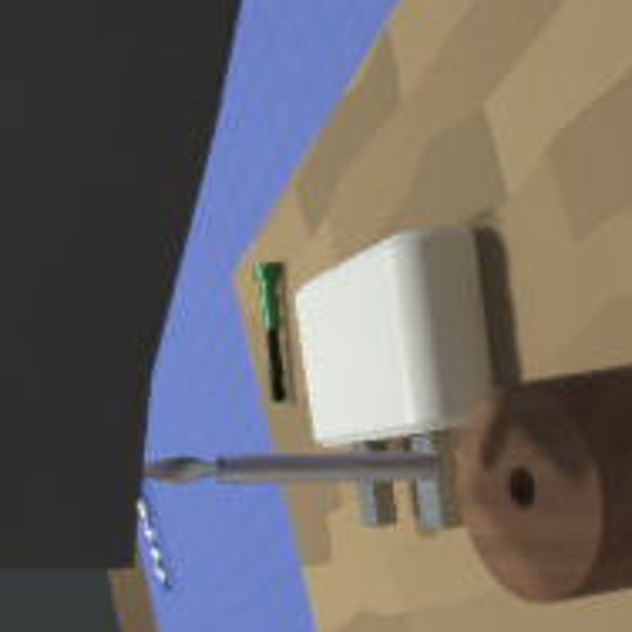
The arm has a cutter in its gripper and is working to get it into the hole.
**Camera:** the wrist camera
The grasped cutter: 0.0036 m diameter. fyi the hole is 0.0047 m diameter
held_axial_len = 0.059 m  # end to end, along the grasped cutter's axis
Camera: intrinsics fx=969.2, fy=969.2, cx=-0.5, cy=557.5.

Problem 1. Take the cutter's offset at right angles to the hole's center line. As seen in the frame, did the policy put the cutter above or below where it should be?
Above

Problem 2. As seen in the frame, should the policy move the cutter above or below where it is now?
Below

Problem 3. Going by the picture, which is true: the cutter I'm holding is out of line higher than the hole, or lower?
higher

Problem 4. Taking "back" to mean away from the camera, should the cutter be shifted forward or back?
forward

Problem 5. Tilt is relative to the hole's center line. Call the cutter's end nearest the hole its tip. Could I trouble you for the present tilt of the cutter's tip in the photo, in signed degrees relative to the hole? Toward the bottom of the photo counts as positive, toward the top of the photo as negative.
+9°

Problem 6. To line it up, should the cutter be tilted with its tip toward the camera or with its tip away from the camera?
Tilt it 7° with its tip away from the camera.

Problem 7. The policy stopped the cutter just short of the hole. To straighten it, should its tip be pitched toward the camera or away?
Its tip should be pitched away from the camera.
